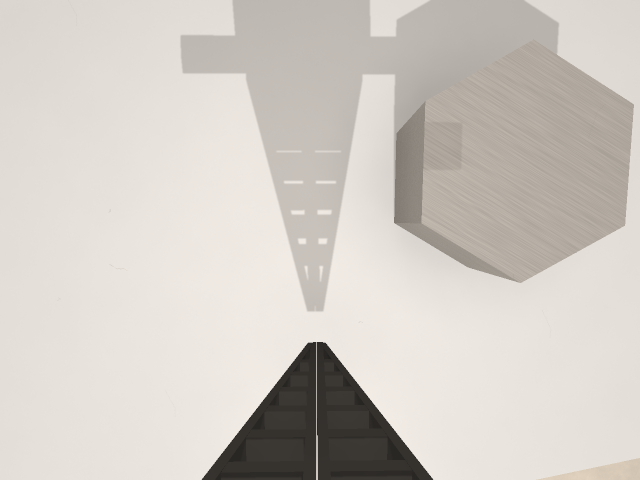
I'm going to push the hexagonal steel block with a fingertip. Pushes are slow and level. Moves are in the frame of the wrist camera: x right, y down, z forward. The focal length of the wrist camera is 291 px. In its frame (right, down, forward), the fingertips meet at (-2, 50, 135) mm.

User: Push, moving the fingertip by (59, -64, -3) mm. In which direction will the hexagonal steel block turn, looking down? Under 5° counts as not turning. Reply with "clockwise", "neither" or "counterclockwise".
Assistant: neither

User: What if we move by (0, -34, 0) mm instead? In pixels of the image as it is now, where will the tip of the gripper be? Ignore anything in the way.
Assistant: (316, 275)

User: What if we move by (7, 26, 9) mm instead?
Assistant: (330, 394)
